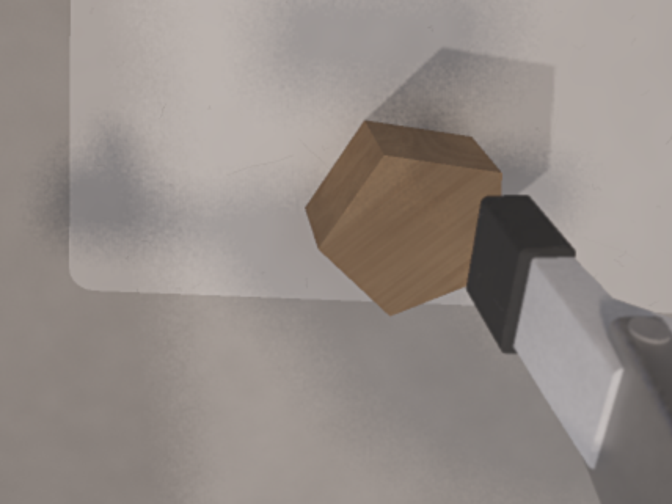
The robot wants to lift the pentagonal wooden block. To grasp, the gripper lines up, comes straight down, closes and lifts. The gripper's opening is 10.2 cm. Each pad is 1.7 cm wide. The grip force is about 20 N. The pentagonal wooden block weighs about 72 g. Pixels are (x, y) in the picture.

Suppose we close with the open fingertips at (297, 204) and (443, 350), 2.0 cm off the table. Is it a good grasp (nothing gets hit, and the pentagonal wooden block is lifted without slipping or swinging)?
Yes
